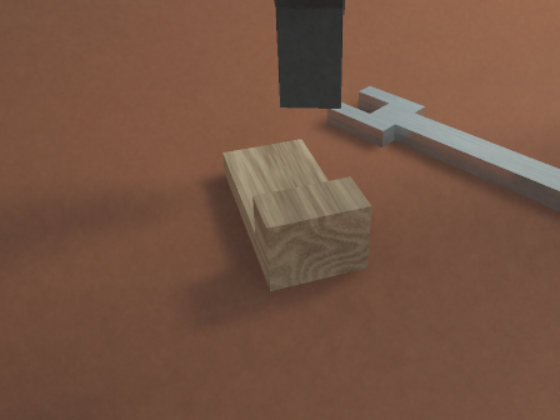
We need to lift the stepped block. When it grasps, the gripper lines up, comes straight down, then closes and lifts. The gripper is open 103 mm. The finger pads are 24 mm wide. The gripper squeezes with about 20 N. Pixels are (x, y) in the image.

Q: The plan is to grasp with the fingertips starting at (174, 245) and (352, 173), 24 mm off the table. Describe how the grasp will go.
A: It slips out as the fingers close.
